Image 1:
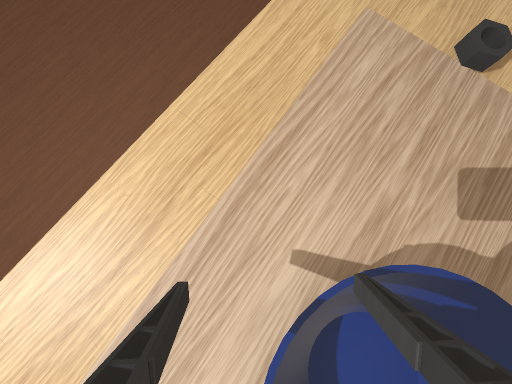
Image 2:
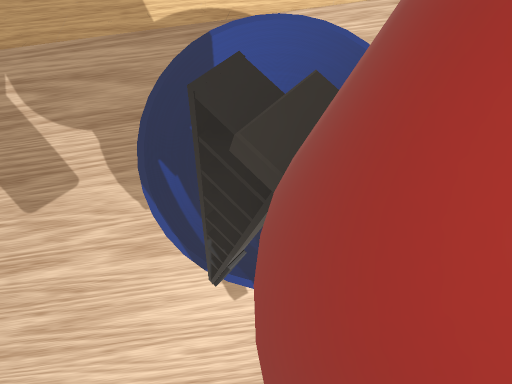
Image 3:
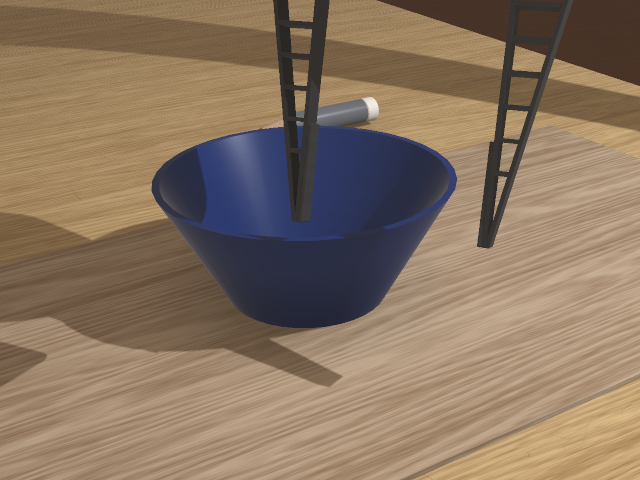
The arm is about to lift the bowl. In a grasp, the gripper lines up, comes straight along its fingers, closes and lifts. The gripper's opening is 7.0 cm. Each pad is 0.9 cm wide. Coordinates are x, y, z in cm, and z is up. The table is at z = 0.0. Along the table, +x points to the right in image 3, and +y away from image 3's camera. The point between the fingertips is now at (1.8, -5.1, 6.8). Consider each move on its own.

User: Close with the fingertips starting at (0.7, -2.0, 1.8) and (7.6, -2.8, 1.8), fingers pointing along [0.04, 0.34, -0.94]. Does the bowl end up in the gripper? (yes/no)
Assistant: no

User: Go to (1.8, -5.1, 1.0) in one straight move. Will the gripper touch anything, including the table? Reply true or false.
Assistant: true

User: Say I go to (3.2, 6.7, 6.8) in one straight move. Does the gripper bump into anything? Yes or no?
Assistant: No
